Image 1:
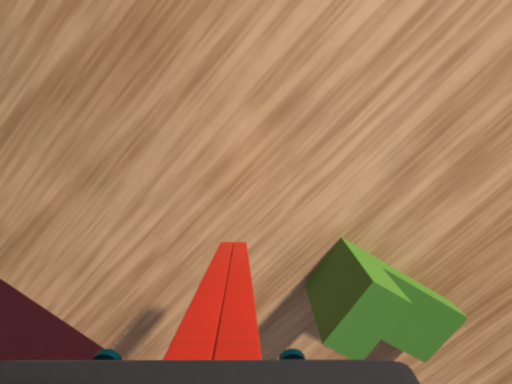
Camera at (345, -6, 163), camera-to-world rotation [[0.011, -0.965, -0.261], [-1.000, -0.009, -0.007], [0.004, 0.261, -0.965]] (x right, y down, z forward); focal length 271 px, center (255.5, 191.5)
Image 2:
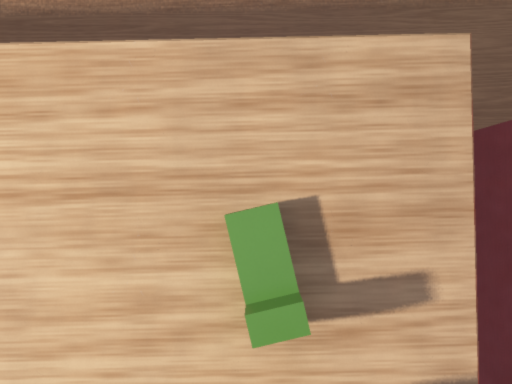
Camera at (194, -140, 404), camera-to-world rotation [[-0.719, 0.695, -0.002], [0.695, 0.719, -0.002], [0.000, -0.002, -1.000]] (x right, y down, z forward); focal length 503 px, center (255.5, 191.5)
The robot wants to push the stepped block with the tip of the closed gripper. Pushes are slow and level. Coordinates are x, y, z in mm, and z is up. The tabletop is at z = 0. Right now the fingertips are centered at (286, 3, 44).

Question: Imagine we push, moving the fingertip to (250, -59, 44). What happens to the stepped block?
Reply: It slides along with almost no turn.

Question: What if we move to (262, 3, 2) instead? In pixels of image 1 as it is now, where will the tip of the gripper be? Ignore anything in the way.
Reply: (239, 250)
